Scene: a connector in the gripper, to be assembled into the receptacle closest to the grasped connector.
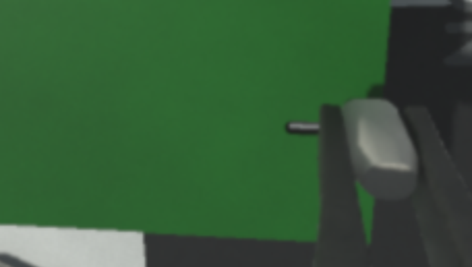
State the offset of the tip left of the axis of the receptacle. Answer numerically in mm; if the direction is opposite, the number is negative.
-12.3
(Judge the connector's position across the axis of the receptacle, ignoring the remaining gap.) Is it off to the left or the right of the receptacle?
right
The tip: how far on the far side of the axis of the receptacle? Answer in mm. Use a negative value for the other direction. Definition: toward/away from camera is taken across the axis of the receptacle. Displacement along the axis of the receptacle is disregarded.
-3.7
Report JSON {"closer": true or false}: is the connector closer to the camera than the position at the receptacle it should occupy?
{"closer": true}
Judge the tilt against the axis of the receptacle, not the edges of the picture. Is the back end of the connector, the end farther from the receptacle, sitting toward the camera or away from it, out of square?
Toward the camera
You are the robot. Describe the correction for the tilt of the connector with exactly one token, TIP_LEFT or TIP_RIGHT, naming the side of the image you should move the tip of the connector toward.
TIP_RIGHT
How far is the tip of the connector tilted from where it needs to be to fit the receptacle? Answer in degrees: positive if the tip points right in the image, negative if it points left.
-2°
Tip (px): [363, 104]
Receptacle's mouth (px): [306, 128]
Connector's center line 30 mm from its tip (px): [387, 174]
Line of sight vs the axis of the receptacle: 30 degrees
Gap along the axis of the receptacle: 0.3 mm
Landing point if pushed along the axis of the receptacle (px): [362, 104]
